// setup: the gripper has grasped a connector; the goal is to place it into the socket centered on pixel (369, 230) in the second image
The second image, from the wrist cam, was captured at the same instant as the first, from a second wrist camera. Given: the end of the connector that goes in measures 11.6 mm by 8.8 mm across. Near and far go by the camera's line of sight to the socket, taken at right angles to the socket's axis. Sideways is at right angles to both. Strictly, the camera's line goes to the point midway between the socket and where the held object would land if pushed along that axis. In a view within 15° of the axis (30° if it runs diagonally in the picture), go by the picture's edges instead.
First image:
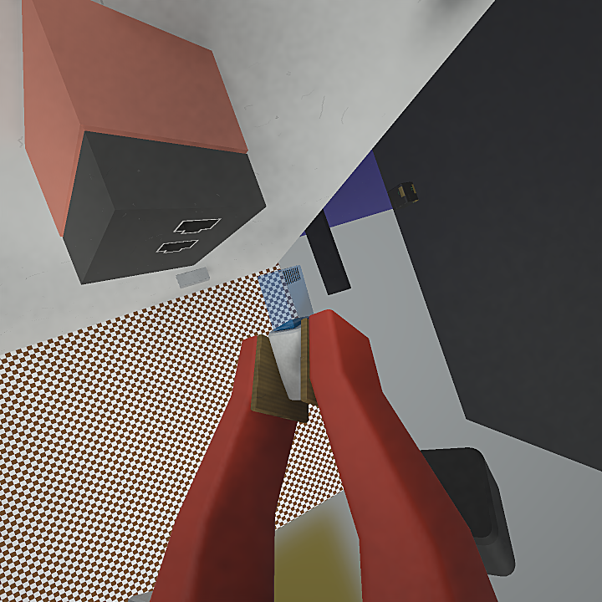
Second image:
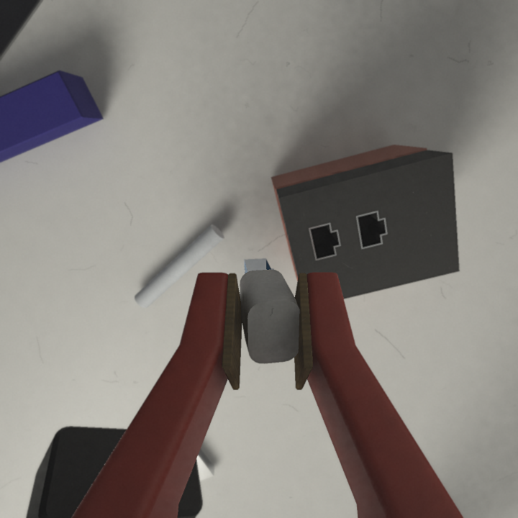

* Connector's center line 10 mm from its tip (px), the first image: (289, 306)
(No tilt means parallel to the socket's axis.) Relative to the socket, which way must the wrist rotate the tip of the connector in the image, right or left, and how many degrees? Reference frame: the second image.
Right, 7 degrees
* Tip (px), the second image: (255, 276)
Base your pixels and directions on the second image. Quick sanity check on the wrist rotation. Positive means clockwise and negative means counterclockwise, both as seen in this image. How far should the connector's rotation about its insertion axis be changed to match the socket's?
-14°
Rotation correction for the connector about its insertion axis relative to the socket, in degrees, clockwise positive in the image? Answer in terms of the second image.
-14
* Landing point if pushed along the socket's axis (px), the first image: (247, 184)
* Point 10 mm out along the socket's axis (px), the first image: (187, 272)
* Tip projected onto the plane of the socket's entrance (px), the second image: (255, 250)
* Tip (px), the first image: (279, 270)
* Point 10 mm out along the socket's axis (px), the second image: (378, 238)
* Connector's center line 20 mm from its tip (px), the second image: (264, 304)
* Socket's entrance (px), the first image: (177, 245)
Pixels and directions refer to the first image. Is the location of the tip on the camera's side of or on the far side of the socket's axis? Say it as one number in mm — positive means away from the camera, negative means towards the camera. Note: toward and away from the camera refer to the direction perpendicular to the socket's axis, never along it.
-33.8
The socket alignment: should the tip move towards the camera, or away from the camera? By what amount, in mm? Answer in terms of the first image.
33.8 mm away
